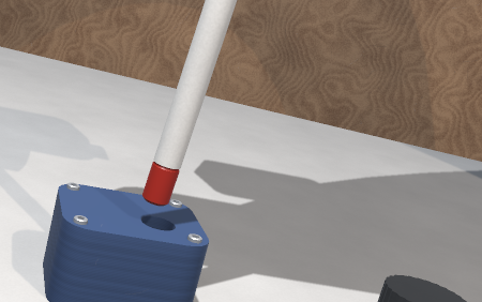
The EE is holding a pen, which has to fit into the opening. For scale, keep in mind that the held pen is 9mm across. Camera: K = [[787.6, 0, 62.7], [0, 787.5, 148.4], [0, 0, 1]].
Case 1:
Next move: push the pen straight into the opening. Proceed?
Not yet. Swing the pen's back end 4° left, pivoting on its lower end. Move the pen 2.8 mm right and 0.9 mm away from the camera. Then guide it straight in.

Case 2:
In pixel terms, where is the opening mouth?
[158, 223]

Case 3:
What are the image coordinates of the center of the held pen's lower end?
[154, 201]

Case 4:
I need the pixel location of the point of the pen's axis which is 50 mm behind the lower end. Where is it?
[203, 53]

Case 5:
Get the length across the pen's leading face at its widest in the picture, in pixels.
22 px

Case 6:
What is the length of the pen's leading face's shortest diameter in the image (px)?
6 px

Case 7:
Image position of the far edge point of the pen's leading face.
[155, 198]

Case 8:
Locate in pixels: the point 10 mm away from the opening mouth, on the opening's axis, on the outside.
[165, 195]

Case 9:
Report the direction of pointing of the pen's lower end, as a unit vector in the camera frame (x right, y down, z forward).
[-0.27, 0.93, 0.27]

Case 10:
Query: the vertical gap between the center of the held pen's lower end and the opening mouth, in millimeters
7.3 mm

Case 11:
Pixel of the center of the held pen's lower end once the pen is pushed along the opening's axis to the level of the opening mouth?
[149, 222]
